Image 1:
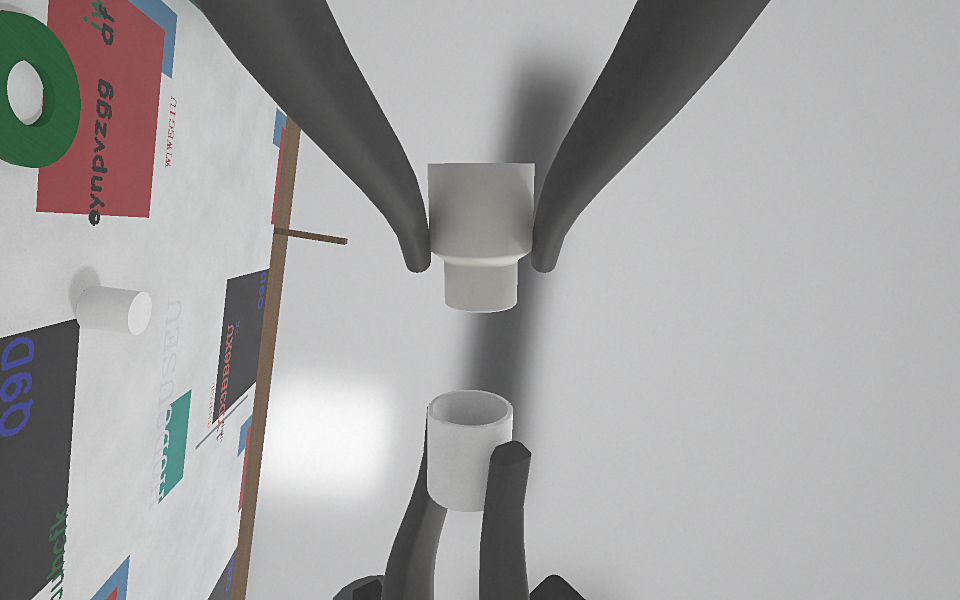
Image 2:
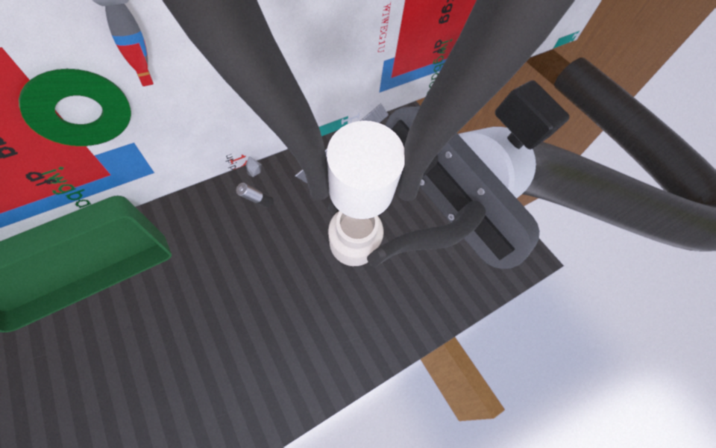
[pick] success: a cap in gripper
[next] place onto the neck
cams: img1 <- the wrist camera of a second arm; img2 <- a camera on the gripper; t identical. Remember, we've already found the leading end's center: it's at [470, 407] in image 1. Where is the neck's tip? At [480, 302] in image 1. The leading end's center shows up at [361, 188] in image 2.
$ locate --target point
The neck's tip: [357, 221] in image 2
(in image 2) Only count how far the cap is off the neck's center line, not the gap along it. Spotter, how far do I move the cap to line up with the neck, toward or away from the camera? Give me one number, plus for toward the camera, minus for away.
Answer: +3.6 mm

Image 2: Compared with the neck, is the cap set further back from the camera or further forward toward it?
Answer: Further back

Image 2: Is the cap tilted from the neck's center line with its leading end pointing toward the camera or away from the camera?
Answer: toward

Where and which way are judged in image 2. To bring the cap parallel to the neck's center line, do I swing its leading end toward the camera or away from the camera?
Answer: away
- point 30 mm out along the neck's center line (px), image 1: [480, 403]
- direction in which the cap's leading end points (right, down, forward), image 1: [0.03, -0.97, -0.24]
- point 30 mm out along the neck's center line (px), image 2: [361, 197]
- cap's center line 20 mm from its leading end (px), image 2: [365, 162]
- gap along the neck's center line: 30.0 mm
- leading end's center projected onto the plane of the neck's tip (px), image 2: [357, 214]
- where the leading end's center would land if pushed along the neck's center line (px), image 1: [469, 304]

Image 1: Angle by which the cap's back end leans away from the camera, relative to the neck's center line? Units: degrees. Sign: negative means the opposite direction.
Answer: -1
